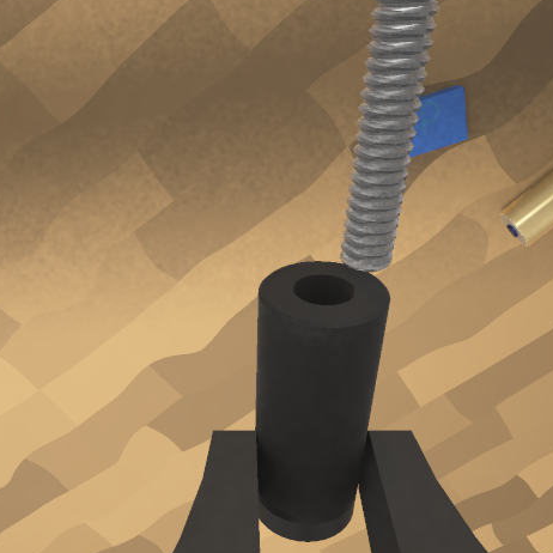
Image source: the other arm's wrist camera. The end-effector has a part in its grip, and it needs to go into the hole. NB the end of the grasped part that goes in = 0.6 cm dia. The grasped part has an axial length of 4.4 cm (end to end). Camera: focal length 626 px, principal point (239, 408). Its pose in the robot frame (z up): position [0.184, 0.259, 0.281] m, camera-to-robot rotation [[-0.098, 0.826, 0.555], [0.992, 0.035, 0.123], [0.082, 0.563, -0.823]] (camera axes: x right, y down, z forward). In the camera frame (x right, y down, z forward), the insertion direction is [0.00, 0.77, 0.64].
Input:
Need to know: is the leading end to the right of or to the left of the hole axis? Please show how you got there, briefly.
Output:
Leading end at (365, 260), hole at (324, 289)
Gap along the axis ≈ 0.2 mm
Pushed straight in, it lands at (364, 262)
Its miss has a component of 37.2 px right
Scale that way ≈ 9.16 px/mm
Offset = 37.2 / 9.16 = 4.1 mm
=> right

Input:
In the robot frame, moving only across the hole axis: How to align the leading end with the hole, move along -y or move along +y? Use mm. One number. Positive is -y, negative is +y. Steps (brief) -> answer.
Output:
Move right ≈ -4.1 mm, along [-0.08, 0.96, 0.26]
Move to the far side ≈ -7.1 mm, along [-0.12, 0.25, -0.96]
y: -4.1 × 0.96 + -7.1 × 0.25 = -5.7 mm
=> 5.7

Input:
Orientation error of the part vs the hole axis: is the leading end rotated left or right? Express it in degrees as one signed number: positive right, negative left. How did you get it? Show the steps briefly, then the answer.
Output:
Leading end at (365, 260)
20 mm back along its center line: (396, 65)
If it were straight, that would be at (392, 64)
The difference has a component of 3.8 px right
At about 10.92 px/mm, that's 3.8 / 10.92 = 0.3 mm
Its back end leans asin(0.3 / 20) = 1° that way, so its leading end points left
=> -1

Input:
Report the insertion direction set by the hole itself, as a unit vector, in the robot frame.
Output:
[0.99, 0.11, -0.09]

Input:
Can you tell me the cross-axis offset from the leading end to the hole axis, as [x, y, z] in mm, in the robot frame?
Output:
[1.1, -5.7, 5.8]

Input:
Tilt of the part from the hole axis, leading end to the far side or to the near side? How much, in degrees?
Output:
1 degree to the far side

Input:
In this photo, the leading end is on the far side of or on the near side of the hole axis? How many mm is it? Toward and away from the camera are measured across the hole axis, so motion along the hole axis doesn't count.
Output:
7.1 mm to the far side

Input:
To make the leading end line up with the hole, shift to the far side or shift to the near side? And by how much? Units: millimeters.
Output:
7.1 mm to the near side
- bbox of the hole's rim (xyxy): [293, 274, 355, 305]
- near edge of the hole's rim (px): (321, 305)
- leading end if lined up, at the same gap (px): (324, 287)
